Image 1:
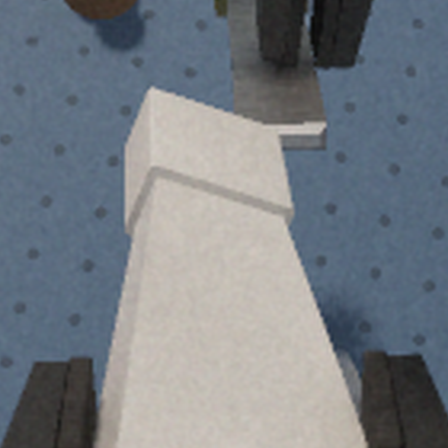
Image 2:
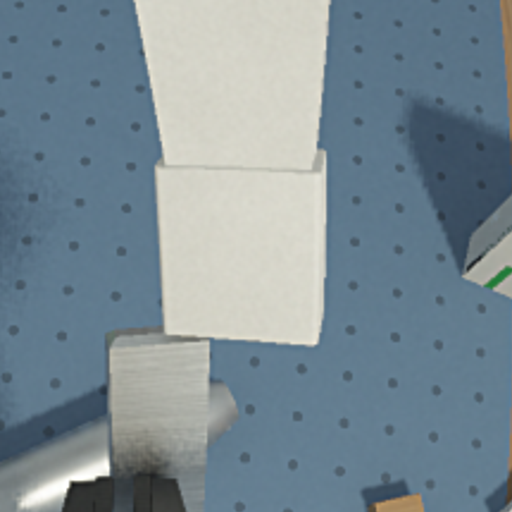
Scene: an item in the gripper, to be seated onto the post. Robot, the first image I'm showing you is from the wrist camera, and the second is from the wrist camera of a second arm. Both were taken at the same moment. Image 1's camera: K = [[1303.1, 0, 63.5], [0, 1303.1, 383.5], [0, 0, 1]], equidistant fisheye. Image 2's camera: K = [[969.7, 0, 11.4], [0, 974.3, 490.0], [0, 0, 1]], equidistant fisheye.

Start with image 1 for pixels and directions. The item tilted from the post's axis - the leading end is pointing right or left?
Left
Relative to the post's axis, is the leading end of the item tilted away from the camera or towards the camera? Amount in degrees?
Towards, 1°
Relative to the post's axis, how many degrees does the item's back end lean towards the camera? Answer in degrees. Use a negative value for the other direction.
-1
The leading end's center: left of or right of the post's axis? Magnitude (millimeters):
Left, 11.7 mm
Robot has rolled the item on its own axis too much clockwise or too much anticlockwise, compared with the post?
clockwise
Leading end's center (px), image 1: (201, 139)
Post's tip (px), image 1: (282, 141)
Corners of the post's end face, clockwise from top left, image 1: (244, 135), (320, 133), (320, 147), (244, 148)
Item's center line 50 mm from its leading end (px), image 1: (220, 351)
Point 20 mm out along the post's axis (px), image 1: (291, 210)
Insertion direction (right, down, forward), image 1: [0.08, -0.62, 0.78]
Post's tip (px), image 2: (156, 329)
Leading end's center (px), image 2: (245, 322)
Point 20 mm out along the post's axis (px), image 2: (154, 184)
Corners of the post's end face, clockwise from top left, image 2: (113, 329), (196, 322), (200, 330), (116, 336)
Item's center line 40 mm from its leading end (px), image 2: (236, 16)
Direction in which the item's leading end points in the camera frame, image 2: [0.12, 0.82, 0.56]
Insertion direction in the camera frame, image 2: [0.08, 0.81, 0.58]
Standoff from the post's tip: 0.6 mm
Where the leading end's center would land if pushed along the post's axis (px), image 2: (245, 326)
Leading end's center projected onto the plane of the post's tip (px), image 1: (201, 137)
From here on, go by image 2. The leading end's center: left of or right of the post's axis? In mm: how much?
Right, 11.7 mm
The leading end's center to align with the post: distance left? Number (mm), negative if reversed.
11.7
